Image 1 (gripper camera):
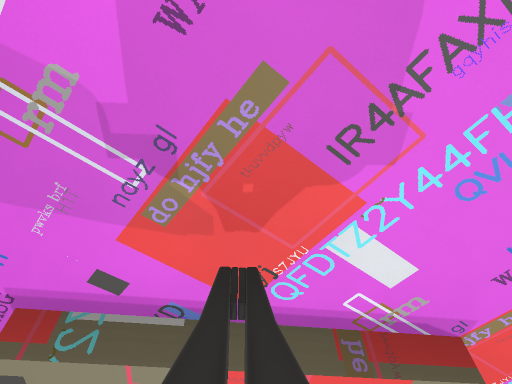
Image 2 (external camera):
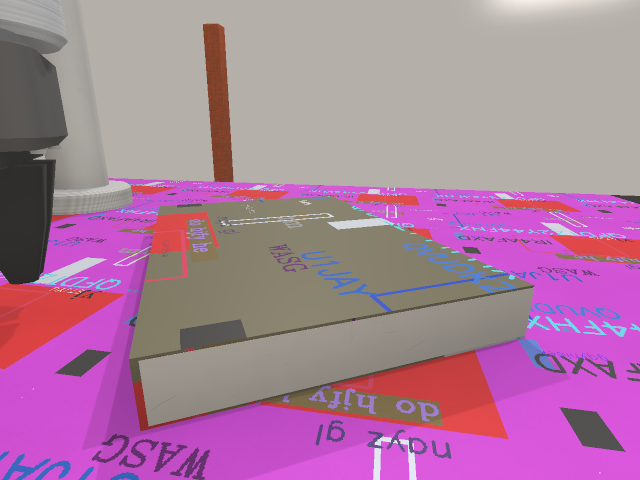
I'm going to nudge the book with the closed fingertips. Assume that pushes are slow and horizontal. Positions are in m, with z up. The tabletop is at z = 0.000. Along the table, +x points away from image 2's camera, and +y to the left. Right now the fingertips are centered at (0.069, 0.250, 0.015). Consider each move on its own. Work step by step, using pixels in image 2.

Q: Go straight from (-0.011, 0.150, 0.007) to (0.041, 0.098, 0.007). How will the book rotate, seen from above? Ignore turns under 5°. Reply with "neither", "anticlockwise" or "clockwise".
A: Center of mass: (285, 251)
Path: (211, 451) to (395, 331)
Looking along the push, its line passes 0.089 m right of the center of mass.
Pushing on the right turns it counterclockwise.
Answer: anticlockwise

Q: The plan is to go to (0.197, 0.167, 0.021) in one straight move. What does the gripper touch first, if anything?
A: Path of the gripper's tip: (27, 278) to (265, 206)
Height above the table: 0.015 m to 0.021 m
After 0.054 m, a finger hits the book at (154, 236).
Answer: The book

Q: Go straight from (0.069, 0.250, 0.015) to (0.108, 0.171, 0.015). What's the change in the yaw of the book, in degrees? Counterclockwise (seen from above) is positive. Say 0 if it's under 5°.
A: Center of mass: (285, 251)
Path: (27, 278) to (234, 251)
The line of the push goes through the center of mass.
That leaves almost no lever to turn it.
Answer: 0

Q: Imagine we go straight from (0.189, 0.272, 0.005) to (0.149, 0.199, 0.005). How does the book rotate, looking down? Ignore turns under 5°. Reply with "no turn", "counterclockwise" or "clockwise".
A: Center of mass: (285, 251)
Path: (123, 229) to (205, 245)
The line of the push goes through the center of mass.
The fingertip meets that side 49° from head-on, so it slides along it, and the force ends up left of the center of mass.
That turns it clockwise.
Answer: clockwise

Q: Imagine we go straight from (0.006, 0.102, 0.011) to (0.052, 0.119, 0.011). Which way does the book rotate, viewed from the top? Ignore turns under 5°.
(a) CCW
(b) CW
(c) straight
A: Center of mass: (285, 251)
Path: (407, 386) to (337, 307)
The line of the push goes through the center of mass.
That leaves almost no lever to turn it.
Answer: c

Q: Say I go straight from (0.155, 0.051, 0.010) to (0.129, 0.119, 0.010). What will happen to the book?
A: Center of mass: (285, 251)
Path: (434, 238) to (332, 249)
Looking along the push, its line passes 0.001 m left of the center of mass.
That leaves almost no lever to turn it.
Answer: It slides along with almost no turn.
